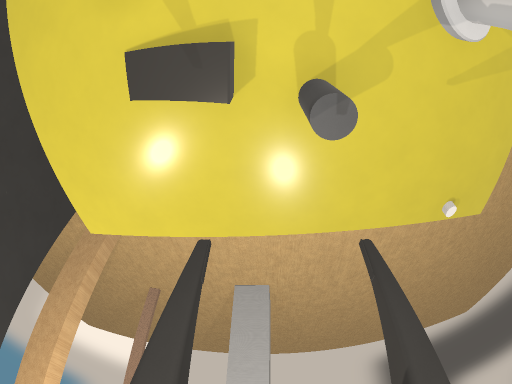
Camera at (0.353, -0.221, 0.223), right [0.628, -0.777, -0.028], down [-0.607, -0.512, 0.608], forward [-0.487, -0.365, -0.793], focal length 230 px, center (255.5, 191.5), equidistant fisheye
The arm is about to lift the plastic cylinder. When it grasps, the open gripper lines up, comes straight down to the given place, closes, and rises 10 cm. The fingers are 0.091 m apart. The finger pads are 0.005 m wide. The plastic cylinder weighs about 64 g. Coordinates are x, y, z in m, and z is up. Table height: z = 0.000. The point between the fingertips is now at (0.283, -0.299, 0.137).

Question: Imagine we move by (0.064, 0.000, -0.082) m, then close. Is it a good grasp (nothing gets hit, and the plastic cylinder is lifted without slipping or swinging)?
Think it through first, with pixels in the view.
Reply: Open fingertips: (276, 113) and (384, 121)
Their height above the table: 0.054 m
Way in: clear.
The fingers overlap it by 0.008 m from their tips.
Width at the pads: 0.037 m
Once gripped, the pads press on it head-on.
Weight: about 64 g
Center of mass: (324, 105), 0.002 m horizontally from the middle of where it's gripped
The pads can hold that.
Answer: Yes.

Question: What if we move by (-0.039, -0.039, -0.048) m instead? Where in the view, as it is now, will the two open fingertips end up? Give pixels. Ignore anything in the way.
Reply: (234, 240) and (332, 240)

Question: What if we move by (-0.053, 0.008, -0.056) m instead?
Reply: (184, 217) and (286, 220)
